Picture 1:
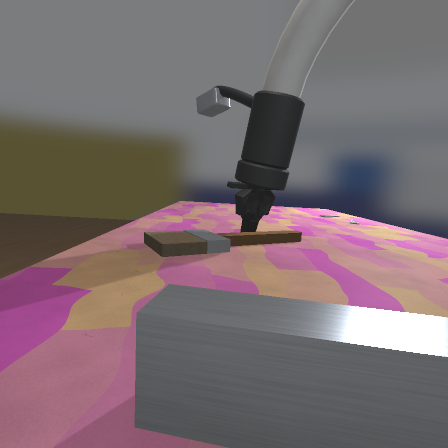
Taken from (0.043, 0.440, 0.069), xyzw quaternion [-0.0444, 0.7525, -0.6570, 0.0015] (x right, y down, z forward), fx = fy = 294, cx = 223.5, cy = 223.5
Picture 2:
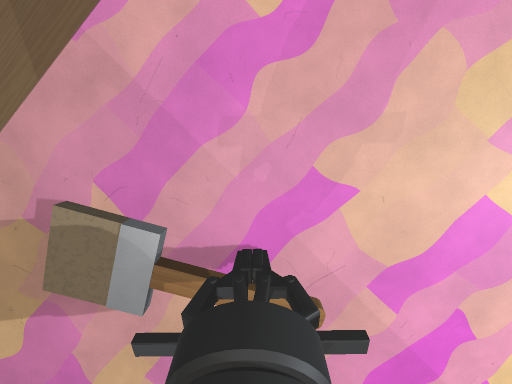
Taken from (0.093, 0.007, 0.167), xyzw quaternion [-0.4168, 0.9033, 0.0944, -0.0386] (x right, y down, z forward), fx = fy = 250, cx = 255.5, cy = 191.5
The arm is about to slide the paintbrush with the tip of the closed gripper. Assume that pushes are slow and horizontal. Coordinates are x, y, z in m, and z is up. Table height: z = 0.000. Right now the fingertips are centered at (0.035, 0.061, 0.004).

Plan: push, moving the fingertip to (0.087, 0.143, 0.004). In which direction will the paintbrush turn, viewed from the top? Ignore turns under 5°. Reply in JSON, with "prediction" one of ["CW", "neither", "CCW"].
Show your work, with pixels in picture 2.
The push goes from (252, 255) to (118, 273).
In picture 2, it goes mostly left.
The center of mass is at (154, 271).
The push's line passes through the center of mass.
Pushing left, through the center of mass, slides it with almost no turn.
Answer: {"prediction": "neither"}
